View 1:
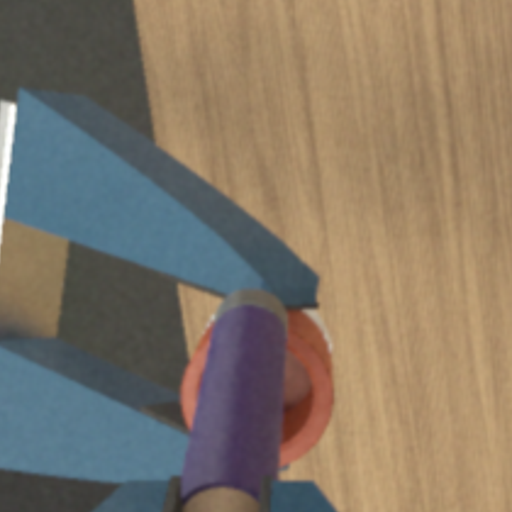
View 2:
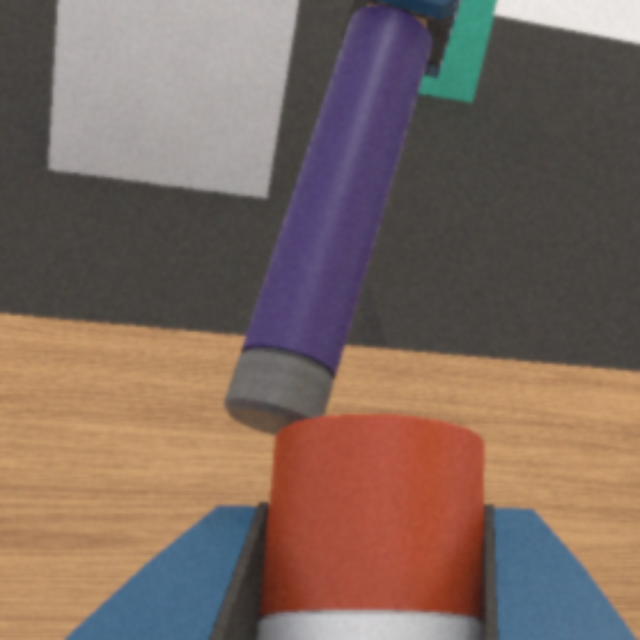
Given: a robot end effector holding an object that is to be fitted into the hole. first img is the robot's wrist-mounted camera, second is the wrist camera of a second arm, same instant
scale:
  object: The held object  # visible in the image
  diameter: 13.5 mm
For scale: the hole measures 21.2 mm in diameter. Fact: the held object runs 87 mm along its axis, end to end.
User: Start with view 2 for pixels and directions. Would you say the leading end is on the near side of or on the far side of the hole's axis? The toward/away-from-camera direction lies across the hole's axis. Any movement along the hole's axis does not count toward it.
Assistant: Near side
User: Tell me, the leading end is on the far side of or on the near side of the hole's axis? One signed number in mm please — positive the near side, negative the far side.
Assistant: 1.3
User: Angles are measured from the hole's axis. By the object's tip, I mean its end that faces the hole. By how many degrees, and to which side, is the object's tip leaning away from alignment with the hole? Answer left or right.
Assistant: 12 degrees, left
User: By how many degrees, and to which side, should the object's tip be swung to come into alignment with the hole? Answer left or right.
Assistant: 12 degrees, right
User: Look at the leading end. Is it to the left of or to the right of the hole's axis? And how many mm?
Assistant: Left, 15.1 mm
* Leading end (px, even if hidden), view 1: [251, 320]
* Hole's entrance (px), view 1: [257, 397]
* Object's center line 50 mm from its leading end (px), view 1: [232, 461]
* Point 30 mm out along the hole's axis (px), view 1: [247, 448]
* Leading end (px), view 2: [270, 423]
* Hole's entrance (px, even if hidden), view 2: [380, 440]
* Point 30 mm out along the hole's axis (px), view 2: [390, 242]
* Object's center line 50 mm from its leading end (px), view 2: [365, 117]
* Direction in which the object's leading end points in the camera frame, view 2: [-0.20, 0.89, -0.41]
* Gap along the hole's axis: 1.3 mm
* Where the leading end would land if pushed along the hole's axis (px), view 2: [269, 433]
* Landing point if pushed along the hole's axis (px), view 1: [252, 318]
